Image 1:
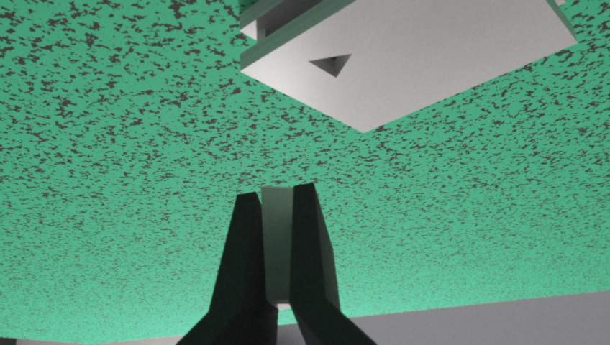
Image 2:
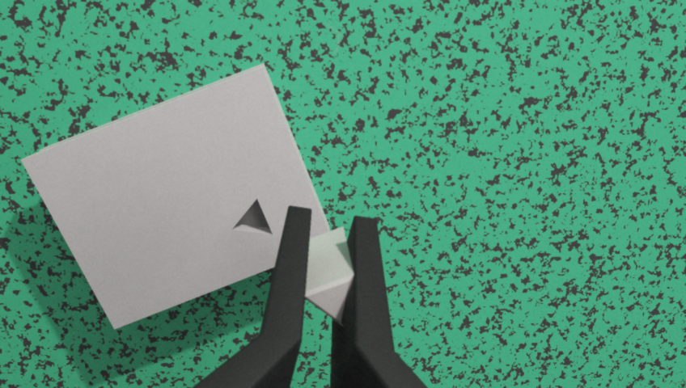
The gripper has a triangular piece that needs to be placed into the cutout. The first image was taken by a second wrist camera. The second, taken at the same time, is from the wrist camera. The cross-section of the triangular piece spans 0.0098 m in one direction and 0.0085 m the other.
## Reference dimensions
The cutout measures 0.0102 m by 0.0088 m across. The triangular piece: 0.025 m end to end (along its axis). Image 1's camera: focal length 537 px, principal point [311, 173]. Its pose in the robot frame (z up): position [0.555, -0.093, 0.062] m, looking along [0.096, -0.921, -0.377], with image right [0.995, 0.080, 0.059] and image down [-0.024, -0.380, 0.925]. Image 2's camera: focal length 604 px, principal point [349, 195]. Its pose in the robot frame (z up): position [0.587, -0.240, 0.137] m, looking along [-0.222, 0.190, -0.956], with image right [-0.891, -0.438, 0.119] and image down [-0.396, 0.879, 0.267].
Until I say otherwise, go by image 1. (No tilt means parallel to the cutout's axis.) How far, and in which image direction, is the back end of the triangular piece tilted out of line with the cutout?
2° to the right

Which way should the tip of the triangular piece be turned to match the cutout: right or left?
Right

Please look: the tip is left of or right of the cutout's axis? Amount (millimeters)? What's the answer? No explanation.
Left, 13.7 mm

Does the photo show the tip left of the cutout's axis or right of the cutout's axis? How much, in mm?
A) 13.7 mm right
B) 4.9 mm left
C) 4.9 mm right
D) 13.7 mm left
D

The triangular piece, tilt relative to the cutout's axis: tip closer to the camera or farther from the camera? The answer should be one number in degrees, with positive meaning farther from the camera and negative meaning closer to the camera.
1

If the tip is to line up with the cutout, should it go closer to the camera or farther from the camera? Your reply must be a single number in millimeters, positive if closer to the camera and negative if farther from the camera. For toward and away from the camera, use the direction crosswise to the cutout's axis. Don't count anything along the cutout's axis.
8.0

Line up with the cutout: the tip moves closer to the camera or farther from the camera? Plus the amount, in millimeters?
Closer, 8.0 mm

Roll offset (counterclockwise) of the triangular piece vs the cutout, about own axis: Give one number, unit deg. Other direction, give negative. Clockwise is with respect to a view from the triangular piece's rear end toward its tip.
-31

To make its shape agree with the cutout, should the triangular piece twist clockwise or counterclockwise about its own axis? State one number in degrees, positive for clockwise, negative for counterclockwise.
-31
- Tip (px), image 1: [278, 190]
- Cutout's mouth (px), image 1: [332, 64]
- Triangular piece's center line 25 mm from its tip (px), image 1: [286, 303]
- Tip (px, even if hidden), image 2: [325, 245]
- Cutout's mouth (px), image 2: [253, 220]
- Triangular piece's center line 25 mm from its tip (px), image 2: [331, 299]
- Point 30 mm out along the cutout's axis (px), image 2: [249, 267]
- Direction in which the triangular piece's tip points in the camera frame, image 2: [-0.08, -0.28, 0.96]
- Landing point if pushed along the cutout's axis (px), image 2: [316, 208]
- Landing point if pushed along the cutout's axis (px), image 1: [274, 86]
